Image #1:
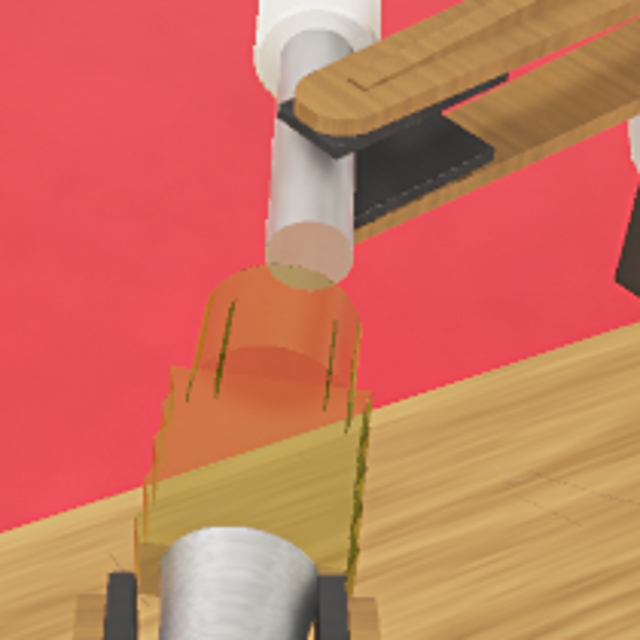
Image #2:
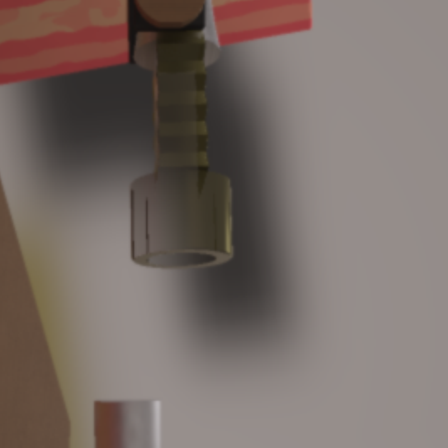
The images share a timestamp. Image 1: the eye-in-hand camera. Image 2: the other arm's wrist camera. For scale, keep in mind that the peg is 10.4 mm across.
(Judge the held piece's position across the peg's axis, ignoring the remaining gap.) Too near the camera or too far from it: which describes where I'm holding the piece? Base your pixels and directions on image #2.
Too far from it.

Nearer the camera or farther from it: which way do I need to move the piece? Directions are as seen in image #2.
Nearer the camera.

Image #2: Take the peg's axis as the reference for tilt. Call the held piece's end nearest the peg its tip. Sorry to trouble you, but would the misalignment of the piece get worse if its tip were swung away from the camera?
No

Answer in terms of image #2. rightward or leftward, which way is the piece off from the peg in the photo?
rightward

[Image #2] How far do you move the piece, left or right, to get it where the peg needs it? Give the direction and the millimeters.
9 mm left

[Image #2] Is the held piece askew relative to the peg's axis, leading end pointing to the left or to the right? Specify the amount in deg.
Right, 1°
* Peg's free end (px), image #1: (309, 256)
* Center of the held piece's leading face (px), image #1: (282, 323)
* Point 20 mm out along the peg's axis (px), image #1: (304, 372)
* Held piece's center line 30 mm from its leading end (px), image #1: (246, 544)
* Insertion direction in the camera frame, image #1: [0.09, -0.64, 0.76]
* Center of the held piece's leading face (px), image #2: (181, 259)
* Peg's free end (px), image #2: (127, 400)
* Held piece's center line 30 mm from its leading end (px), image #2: (177, 81)
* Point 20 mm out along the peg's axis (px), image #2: (126, 274)
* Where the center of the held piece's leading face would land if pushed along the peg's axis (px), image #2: (183, 399)
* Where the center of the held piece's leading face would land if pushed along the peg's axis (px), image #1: (289, 193)

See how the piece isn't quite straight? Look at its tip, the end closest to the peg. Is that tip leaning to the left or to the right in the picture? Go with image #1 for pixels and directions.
Right

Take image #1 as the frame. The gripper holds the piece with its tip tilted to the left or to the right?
The tip is tilted to the right.

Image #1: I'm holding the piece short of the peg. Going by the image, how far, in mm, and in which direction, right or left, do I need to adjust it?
3 mm, right

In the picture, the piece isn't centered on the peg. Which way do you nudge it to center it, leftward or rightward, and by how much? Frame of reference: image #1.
Rightward, 3 mm
